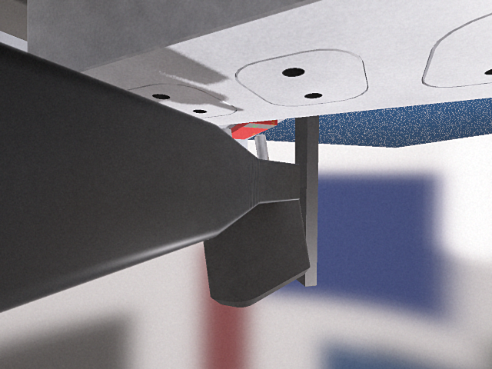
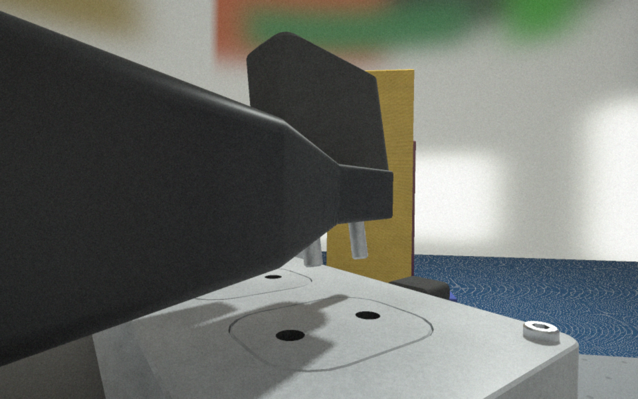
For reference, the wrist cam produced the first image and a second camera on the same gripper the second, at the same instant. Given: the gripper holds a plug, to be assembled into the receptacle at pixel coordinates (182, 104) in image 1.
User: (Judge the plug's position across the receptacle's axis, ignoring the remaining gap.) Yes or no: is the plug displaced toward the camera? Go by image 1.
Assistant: No

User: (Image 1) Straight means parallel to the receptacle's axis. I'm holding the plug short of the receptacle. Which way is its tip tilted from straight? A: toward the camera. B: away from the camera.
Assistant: B

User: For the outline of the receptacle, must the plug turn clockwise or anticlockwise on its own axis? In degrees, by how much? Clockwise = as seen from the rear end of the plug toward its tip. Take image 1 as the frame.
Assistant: 13° clockwise

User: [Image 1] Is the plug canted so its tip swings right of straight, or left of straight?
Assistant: Left

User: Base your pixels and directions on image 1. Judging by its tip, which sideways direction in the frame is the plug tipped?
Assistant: Left

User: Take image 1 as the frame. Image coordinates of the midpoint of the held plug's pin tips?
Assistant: (243, 132)

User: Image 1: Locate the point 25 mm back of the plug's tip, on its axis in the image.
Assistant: (253, 202)

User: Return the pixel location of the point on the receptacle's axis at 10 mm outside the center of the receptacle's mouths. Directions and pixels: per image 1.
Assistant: (182, 134)

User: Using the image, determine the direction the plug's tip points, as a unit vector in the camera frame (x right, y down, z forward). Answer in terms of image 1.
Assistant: [-0.15, -0.99, 0.09]

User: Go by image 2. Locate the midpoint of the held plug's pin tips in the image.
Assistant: (338, 262)

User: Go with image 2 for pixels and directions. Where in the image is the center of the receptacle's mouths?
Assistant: (332, 324)

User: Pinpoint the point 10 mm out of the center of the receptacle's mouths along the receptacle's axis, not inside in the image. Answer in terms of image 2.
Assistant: (332, 273)

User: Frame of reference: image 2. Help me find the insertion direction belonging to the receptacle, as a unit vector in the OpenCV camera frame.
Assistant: [-0.01, 1.00, 0.01]

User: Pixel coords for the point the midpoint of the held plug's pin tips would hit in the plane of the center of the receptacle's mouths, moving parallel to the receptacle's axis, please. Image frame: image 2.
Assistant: (338, 294)

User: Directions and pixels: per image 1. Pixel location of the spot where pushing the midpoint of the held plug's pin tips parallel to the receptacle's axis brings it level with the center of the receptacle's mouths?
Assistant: (243, 109)

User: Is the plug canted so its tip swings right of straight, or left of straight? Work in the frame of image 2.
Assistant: Right

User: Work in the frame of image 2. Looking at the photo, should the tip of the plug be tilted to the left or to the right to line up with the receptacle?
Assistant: To the left.
